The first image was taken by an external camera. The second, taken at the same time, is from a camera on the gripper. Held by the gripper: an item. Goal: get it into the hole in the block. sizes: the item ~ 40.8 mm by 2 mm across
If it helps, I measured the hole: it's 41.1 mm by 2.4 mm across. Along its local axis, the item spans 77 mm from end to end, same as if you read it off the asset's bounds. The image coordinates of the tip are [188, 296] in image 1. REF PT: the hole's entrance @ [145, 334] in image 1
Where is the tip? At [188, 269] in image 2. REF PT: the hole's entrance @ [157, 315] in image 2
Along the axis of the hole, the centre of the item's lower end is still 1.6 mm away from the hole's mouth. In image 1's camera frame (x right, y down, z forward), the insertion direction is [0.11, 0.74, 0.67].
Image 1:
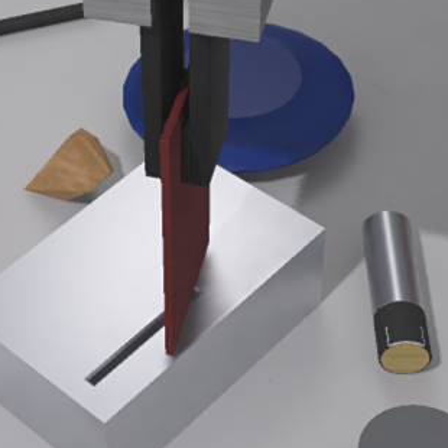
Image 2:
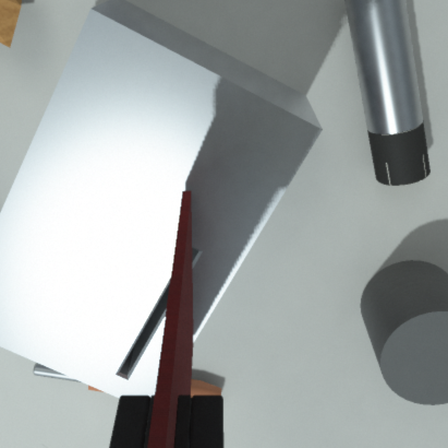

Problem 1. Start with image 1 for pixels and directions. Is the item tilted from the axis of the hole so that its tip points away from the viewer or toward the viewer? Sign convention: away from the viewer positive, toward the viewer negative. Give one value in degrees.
1

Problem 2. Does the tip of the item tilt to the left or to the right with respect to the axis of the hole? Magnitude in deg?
Left, 1°

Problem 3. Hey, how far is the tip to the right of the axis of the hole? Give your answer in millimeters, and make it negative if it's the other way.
11.8

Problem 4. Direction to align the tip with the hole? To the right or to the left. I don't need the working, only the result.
Left

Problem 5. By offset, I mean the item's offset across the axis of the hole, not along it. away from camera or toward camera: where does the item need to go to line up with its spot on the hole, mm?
toward camera, 11.1 mm

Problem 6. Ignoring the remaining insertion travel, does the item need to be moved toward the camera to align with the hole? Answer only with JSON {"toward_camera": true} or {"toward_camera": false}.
{"toward_camera": true}

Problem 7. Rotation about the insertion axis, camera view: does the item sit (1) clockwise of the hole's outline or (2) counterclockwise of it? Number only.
2

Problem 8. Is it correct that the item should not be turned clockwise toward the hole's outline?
No
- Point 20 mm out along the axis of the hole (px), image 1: [141, 283]
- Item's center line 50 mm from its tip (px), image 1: [187, 163]
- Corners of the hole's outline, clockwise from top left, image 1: [87, 378], [194, 287], [200, 292], [94, 384]
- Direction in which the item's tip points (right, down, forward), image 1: [0.09, 0.73, 0.68]
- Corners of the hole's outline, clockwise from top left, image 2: [189, 248], [198, 252], [126, 377], [118, 373]
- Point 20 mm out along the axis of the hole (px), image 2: [146, 368]
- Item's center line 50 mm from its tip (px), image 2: [174, 428]
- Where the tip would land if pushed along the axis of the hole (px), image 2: [188, 265]
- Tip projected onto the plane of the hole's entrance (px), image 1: [188, 300]

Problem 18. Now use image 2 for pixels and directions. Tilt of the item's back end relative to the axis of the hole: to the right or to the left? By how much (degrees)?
Right, 1°
